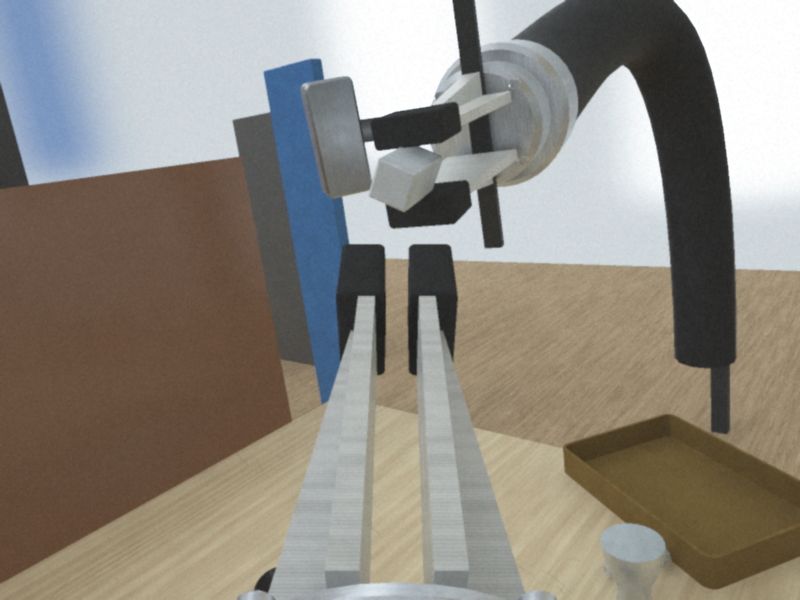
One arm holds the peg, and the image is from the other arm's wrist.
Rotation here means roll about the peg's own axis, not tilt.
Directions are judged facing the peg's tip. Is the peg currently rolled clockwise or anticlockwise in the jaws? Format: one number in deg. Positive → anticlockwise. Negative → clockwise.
-28
